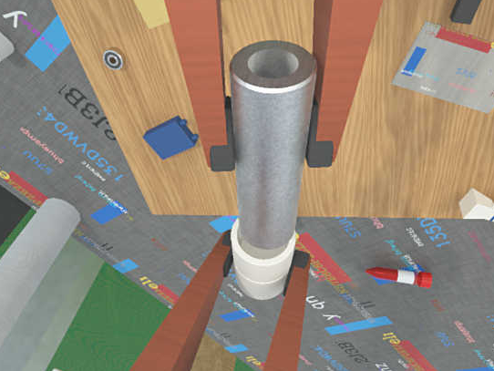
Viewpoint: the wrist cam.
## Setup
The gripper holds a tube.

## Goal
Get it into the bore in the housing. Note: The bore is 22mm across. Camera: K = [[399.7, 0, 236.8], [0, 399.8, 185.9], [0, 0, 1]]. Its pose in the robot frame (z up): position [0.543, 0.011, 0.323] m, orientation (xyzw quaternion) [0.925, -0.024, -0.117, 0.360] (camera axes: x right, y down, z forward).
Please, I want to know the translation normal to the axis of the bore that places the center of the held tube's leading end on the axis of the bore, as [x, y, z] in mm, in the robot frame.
[-1.4, 0.5, -1.1]
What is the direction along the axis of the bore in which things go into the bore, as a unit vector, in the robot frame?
[-0.14, -0.96, -0.25]
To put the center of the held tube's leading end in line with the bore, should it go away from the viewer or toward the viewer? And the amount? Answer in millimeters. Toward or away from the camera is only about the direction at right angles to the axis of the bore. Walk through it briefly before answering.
Leading end at [266, 225], bore at [263, 234]
Gap along the axis ≈ 11.5 mm
Pushed straight in, it lands at [266, 237]
Its miss has a component of 2.9 px toward the viewer
Scale that way ≈ 2.21 px/mm
Offset = 2.9 / 2.21 = 1.3 mm
Answer: 1.3 mm away
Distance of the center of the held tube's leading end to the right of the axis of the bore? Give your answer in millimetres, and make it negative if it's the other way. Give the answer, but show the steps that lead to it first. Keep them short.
Leading end at [266, 225], bore at [263, 234]
Gap along the axis ≈ 11.5 mm
Pushed straight in, it lands at [266, 237]
Its miss has a component of 3.1 px to the right
Scale that way ≈ 2.43 px/mm
Offset = 3.1 / 2.43 = 1.3 mm
Answer: 1.3
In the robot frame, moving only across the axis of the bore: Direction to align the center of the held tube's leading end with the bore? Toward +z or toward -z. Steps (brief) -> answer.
Move to the right ≈ -1.3 mm, along [0.99, -0.11, -0.11]
Move away from the viewer ≈ 1.3 mm, along [-0.08, 0.27, -0.96]
z: -1.3 × -0.11 + 1.3 × -0.96 = -1.1 mm
Answer: -z
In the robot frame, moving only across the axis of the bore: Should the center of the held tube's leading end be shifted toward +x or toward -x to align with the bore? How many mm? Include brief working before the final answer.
Move to the right ≈ -1.3 mm, along [0.99, -0.11, -0.11]
Move away from the viewer ≈ 1.3 mm, along [-0.08, 0.27, -0.96]
x: -1.3 × 0.99 + 1.3 × -0.08 = -1.4 mm
Answer: 1.4 mm -x
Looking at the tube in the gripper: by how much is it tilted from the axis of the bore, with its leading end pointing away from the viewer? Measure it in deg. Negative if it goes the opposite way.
-7
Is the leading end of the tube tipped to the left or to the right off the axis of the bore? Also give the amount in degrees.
0 deg
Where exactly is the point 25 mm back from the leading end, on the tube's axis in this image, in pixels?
[268, 184]
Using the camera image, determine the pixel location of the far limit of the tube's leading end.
[268, 202]
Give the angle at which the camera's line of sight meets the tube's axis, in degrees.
33
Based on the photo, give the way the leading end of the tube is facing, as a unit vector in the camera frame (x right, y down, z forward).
[0.04, 0.63, 0.78]
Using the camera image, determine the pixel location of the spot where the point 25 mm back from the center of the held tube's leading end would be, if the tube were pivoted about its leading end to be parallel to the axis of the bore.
[268, 191]
